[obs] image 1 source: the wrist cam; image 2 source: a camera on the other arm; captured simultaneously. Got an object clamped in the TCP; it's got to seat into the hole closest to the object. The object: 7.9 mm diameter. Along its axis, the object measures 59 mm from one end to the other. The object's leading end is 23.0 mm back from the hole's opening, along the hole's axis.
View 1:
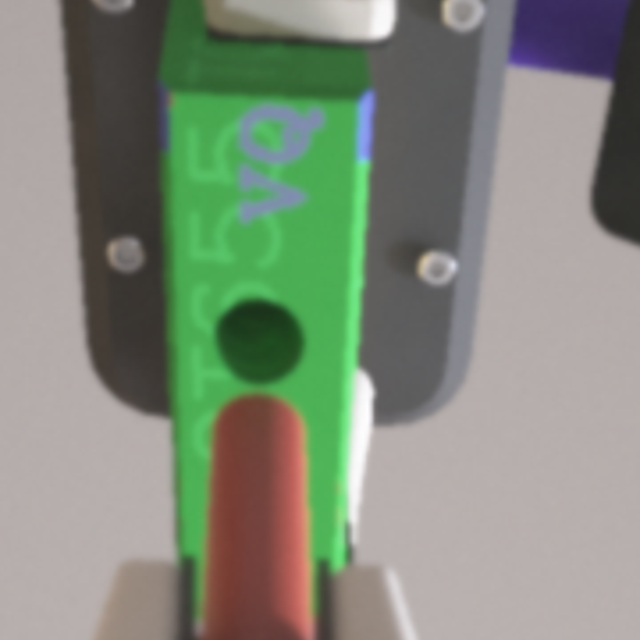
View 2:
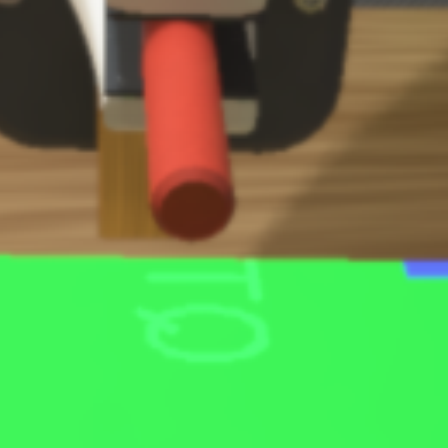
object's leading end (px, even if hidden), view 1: (257, 429)
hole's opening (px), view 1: (258, 342)
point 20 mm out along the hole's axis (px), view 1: (257, 447)
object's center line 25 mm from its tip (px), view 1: (255, 601)
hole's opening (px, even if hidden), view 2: (164, 357)
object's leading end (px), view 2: (193, 210)
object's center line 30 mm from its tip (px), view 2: (180, 66)
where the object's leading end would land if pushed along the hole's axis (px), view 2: (207, 357)
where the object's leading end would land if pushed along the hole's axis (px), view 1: (259, 308)
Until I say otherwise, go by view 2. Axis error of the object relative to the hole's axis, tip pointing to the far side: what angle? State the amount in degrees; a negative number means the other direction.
0
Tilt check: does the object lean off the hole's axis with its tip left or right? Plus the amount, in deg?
0°
